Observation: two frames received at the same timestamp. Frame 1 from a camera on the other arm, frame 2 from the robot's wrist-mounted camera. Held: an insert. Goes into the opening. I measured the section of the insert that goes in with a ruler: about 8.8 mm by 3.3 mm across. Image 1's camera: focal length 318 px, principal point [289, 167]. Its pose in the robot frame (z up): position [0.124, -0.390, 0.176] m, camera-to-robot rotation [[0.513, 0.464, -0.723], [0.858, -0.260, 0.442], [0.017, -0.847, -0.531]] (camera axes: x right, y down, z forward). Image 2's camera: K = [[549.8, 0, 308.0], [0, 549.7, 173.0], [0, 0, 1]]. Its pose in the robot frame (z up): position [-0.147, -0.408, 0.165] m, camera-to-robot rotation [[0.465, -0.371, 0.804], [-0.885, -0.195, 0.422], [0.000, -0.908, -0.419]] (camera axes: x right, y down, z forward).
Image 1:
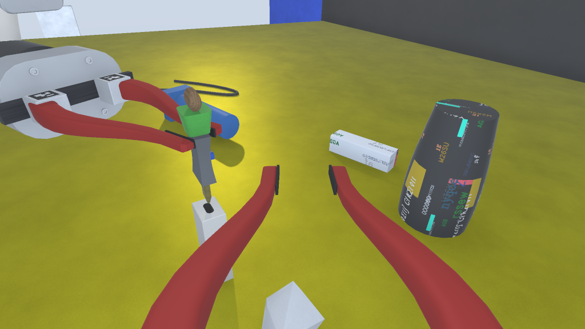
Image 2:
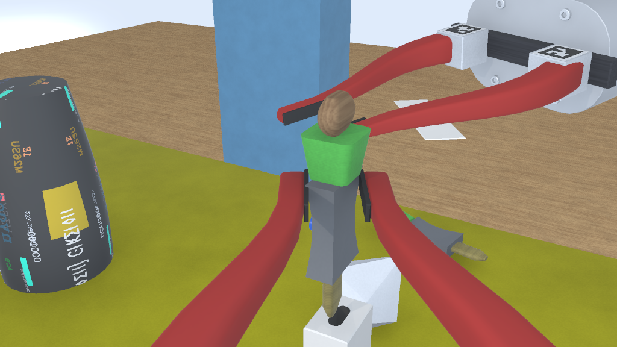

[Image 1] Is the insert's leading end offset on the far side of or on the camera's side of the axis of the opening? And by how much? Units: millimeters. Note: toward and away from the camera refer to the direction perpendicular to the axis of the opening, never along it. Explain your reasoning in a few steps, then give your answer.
Image 1: bottom at [208, 201], opening at [208, 208]
Image 2: bottom at [331, 313], opening at [339, 315]
Let g be the gap along the axis, d the offset away from image 1's camera, and s the offset to the right in image 1
s ≈ 0.4 mm
In image 1 it looks 3.9 mm out along the axis: 0.78 g + 0.62 d = 3.9
In image 2 it looks 0.4 mm out along the axis: 0.77 g - 0.5 d + 0.38 s = 0.4
Solving: g = 2.4 mm, d = 3.2 mm
Answer: 3.2 mm to the far side
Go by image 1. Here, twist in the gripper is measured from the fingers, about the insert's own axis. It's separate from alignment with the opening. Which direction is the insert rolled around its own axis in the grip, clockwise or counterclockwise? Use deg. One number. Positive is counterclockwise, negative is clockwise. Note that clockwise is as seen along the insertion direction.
-28
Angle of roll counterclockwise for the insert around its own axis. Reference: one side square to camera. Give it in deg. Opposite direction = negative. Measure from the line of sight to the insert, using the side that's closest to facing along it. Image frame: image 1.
14
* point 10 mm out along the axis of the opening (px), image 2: [340, 288]
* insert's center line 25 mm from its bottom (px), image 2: [333, 242]
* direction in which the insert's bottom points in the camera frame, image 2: [0.00, 0.91, 0.42]
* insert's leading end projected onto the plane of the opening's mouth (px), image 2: [331, 320]
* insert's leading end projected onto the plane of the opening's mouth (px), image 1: [208, 204]
